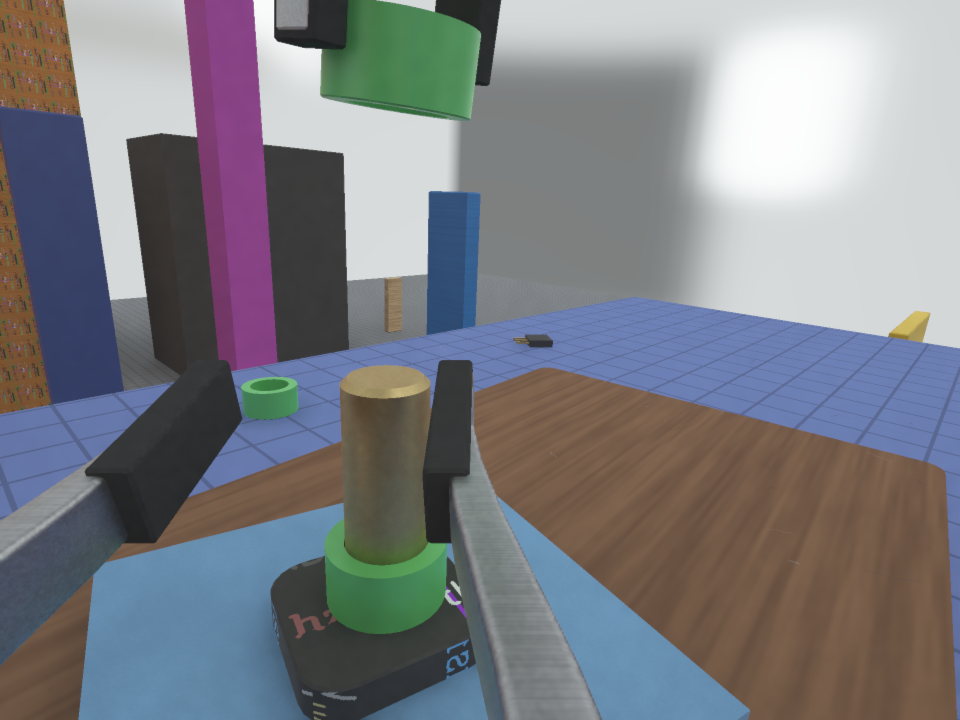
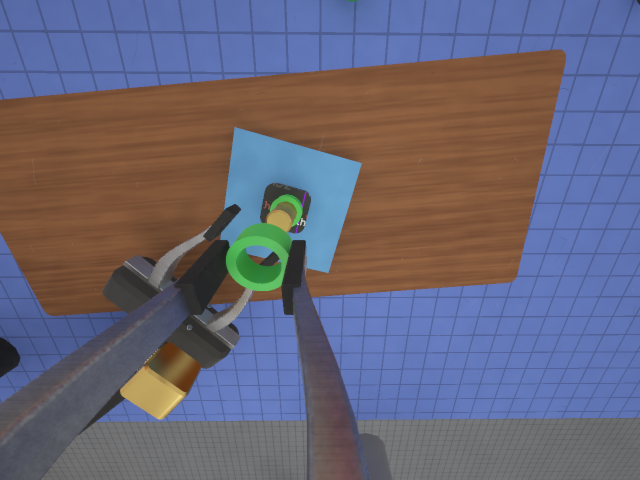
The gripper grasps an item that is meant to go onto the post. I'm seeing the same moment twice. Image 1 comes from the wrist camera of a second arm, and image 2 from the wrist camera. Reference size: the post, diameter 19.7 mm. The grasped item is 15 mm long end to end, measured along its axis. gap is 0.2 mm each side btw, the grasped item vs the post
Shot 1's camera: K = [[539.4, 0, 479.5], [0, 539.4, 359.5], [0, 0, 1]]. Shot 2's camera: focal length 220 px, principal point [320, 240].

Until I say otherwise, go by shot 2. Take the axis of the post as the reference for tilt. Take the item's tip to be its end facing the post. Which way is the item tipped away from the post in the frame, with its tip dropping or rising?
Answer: rising

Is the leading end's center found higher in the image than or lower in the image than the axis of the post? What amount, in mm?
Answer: 0.0 mm
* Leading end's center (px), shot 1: [397, 109]
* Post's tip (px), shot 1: [385, 376]
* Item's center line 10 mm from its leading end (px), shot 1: [401, 51]
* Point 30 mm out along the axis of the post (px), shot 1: [384, 235]
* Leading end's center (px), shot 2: [265, 249]
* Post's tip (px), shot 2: [278, 223]
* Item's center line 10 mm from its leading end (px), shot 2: [261, 259]
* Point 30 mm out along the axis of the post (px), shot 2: [269, 235]
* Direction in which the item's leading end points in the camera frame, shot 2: [-0.01, -0.44, 0.90]
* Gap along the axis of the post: 54.1 mm
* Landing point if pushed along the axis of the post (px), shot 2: [282, 223]
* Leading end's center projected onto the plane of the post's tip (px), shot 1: [397, 373]

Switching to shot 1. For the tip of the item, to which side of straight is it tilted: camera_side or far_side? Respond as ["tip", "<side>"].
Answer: ["tip", "far_side"]

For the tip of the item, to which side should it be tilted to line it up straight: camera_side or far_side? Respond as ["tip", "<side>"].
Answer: ["tip", "camera_side"]
